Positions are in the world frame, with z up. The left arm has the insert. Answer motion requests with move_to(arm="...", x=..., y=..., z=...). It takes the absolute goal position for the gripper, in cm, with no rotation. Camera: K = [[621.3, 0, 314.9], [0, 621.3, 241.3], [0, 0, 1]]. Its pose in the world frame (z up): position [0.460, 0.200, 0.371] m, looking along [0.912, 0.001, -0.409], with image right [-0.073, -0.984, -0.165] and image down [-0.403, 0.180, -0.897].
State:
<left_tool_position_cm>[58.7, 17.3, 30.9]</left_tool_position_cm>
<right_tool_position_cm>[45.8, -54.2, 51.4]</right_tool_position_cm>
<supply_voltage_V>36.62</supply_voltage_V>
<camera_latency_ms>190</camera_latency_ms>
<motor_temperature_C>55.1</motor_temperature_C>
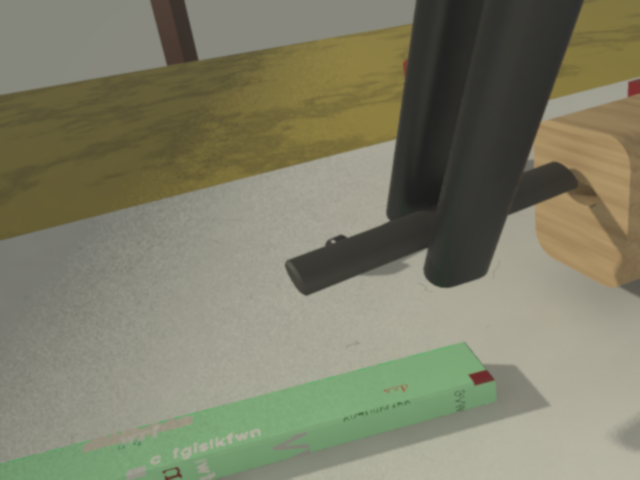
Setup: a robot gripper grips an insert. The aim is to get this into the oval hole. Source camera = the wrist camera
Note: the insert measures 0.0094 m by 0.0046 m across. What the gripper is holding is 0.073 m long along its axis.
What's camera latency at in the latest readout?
190 ms

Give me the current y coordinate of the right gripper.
-54.2

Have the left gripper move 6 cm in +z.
move_to(arm="left", x=58.7, y=17.3, z=36.9)

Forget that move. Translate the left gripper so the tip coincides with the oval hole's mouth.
move_to(arm="left", x=58.5, y=17.0, z=30.4)
